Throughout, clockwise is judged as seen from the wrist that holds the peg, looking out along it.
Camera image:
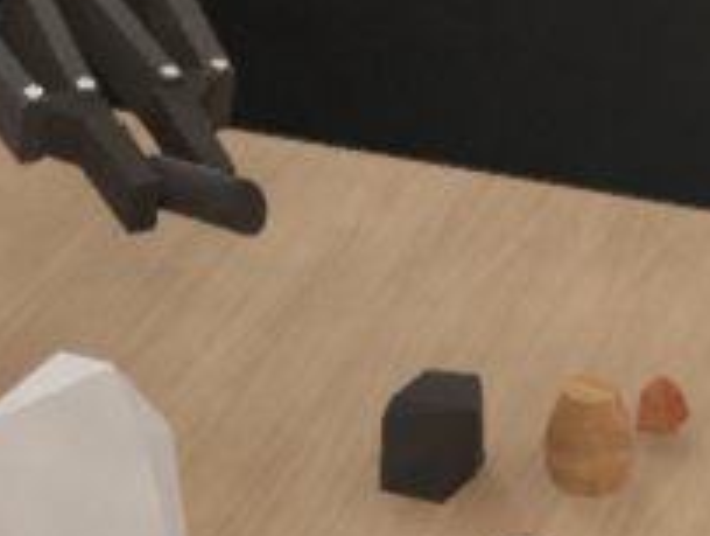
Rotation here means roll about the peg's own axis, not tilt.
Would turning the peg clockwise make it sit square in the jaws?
no
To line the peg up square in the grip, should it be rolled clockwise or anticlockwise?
anticlockwise
